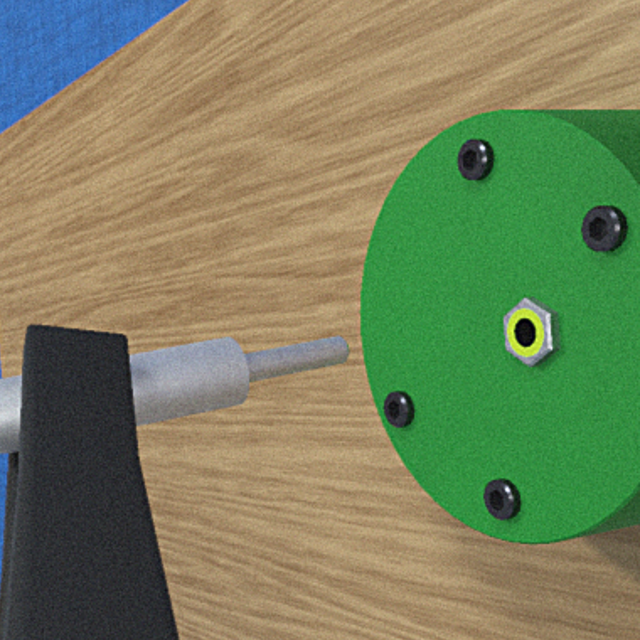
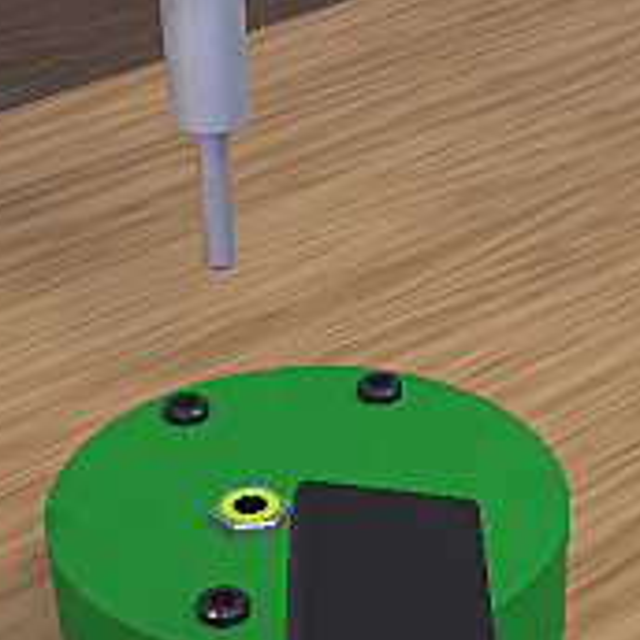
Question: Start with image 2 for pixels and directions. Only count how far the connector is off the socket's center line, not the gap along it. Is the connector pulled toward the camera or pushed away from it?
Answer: pulled
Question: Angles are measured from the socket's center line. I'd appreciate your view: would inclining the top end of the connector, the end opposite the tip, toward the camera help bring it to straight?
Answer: Yes
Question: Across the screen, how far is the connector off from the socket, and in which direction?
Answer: 1.4 mm to the left
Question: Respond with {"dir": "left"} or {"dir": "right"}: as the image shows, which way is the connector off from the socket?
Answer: {"dir": "left"}
